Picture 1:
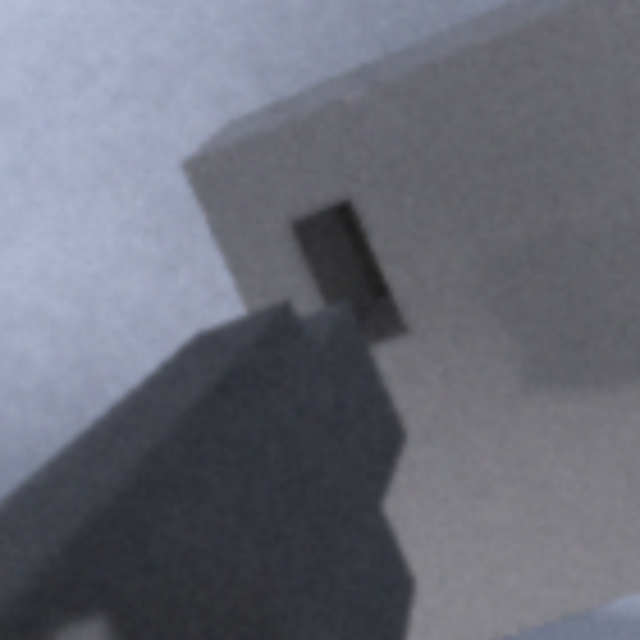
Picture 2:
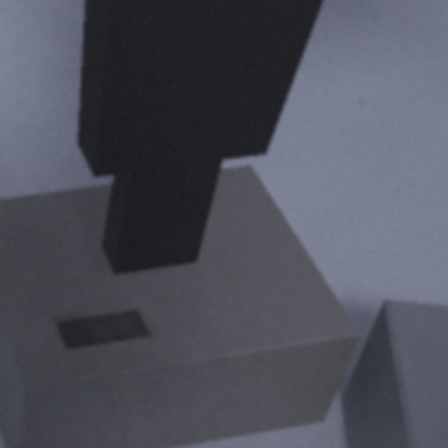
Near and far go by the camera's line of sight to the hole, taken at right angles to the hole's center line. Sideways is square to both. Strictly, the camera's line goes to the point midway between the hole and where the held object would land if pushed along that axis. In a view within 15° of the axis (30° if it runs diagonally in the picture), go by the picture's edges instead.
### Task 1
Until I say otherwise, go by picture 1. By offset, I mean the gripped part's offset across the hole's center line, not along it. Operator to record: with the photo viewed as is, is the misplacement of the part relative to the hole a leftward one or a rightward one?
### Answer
Rightward
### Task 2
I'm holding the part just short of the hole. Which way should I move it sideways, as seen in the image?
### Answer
Left.
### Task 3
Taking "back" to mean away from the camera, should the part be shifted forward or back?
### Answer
forward
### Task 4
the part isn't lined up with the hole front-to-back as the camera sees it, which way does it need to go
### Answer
forward, toward the camera
